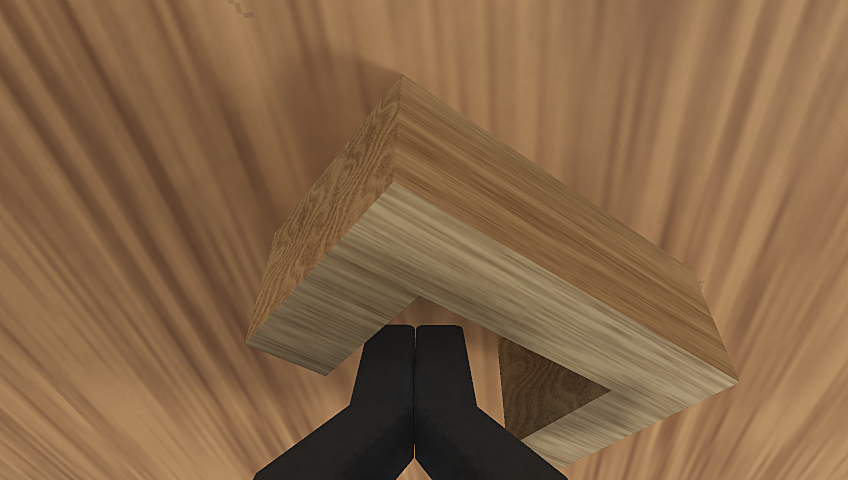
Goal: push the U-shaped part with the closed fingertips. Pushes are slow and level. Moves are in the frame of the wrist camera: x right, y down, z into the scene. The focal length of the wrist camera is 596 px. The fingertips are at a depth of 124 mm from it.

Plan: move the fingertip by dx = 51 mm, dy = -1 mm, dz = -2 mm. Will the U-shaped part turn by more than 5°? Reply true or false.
true

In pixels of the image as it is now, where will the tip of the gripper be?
(663, 355)

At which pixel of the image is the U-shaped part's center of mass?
(510, 290)

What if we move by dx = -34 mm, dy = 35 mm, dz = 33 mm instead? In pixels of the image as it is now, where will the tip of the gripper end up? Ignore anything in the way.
(289, 464)

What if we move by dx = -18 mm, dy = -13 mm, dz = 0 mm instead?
(329, 296)

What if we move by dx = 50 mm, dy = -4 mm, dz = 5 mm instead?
(647, 337)

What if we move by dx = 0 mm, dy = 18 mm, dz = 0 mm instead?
(415, 445)
